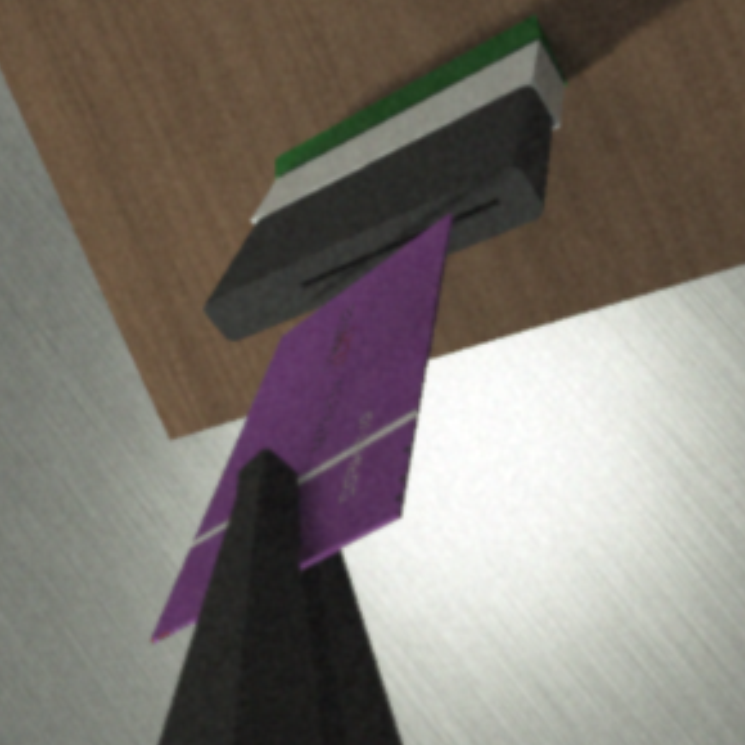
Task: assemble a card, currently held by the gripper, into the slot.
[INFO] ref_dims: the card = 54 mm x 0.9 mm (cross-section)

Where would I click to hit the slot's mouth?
(393, 247)
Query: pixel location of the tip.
(361, 279)
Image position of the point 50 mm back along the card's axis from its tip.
(314, 422)
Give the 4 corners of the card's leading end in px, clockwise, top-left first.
(285, 333), (446, 215), (448, 218), (288, 335)
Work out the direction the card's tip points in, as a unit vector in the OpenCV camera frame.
[0.24, -0.50, 0.83]
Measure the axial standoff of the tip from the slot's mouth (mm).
8.7 mm
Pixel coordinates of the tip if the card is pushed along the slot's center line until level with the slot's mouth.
(369, 258)
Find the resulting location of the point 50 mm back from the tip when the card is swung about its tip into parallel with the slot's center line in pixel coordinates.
(299, 436)
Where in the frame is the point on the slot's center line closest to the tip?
(385, 268)
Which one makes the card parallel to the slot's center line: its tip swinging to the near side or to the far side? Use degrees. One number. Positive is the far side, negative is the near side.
-5.3
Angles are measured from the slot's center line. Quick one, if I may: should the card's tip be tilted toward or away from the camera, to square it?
Toward
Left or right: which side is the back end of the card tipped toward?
Right
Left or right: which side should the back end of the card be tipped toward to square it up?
Left
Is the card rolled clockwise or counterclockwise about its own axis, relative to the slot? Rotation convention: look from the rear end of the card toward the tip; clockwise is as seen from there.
Counterclockwise
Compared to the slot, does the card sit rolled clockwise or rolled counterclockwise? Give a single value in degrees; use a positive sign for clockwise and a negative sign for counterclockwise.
-10.8
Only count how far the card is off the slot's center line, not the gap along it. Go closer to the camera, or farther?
Closer.
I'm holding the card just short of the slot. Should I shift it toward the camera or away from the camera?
I should shift it toward the camera.
